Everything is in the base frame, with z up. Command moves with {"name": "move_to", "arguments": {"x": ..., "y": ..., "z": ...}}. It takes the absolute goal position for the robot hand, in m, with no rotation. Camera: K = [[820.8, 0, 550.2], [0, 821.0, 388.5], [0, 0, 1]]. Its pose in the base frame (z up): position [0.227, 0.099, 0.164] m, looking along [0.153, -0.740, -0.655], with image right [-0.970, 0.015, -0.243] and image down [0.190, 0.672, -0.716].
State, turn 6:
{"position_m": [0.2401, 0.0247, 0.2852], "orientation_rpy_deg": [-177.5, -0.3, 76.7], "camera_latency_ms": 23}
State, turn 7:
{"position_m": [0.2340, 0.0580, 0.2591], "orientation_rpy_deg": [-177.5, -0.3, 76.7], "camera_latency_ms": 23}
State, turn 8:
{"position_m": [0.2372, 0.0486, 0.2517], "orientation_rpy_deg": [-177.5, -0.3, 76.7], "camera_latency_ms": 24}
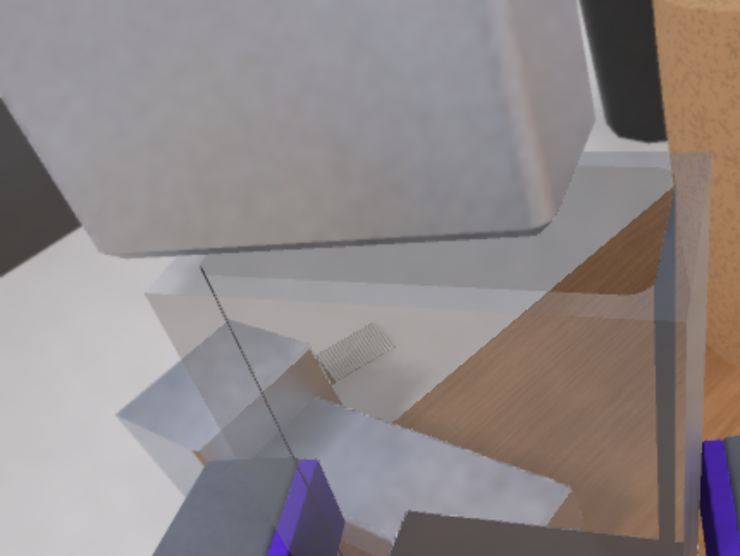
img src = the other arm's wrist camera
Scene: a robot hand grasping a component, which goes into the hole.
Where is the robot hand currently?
[0.2372, 0.0486, 0.2517]
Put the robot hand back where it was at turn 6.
{"name": "move_to", "arguments": {"x": 0.2401, "y": 0.0247, "z": 0.2852}}
